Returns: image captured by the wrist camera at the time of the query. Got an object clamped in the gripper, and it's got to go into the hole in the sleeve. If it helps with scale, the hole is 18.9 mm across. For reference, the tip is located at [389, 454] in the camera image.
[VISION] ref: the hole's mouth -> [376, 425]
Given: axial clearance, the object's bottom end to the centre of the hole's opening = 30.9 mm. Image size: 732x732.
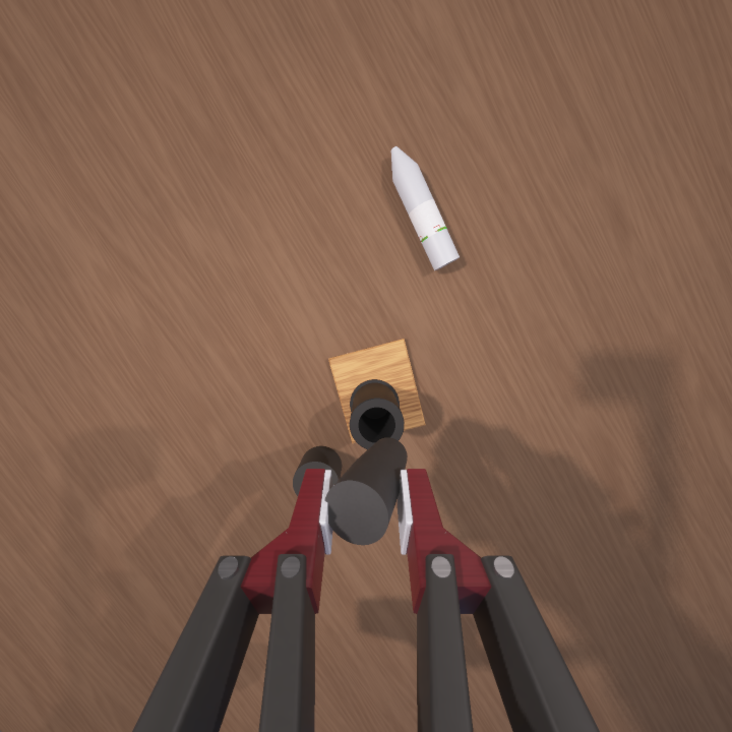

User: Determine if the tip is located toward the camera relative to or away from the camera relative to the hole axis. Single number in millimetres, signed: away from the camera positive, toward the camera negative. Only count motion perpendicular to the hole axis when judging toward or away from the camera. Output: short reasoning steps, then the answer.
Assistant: Tip at [389, 454], hole at [376, 425]
Gap along the axis ≈ 30.9 mm
Pushed straight in, it lands at [384, 429]
Its miss has a component of 5.7 px away from the camera
Scale that way ≈ 1.9 px/mm
Offset = 5.7 / 1.9 = 3.0 mm
So: 3.0

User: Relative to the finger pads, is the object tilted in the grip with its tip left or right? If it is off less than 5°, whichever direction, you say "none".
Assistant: right

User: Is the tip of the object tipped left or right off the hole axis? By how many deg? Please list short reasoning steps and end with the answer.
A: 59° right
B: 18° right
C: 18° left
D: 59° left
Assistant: Tip at [389, 454]
30 mm back along its center line: [367, 492]
If it were straight, that would be at [396, 494]
The difference has a component of 28.7 px left
At about 3.15 px/mm, that's 28.7 / 3.15 = 9.1 mm
Its tail end leans asin(9.1 / 30) = 18° that way, so its tip points right
So: B

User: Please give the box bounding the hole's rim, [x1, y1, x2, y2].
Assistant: [358, 407, 395, 442]

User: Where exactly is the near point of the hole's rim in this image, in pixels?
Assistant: [374, 407]

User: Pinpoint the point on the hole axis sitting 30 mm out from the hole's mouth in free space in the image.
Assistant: [379, 448]

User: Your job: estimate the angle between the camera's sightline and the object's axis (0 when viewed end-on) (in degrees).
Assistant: 27°

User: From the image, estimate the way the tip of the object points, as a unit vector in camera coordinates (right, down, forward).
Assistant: [0.31, -0.13, 0.94]

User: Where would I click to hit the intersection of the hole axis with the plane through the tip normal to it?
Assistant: [379, 449]
